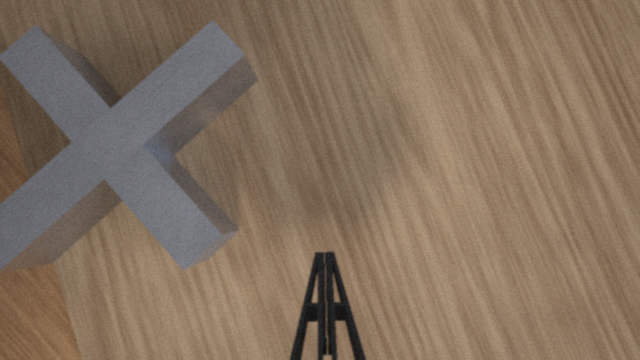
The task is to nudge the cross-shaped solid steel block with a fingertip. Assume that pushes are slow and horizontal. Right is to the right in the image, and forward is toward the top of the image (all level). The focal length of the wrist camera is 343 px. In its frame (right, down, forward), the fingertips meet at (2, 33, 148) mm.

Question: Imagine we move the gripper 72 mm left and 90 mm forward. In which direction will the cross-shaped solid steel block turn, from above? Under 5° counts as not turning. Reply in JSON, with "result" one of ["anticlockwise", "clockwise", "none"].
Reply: {"result": "anticlockwise"}

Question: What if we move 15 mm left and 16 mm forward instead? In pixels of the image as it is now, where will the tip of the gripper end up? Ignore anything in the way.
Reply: (289, 219)
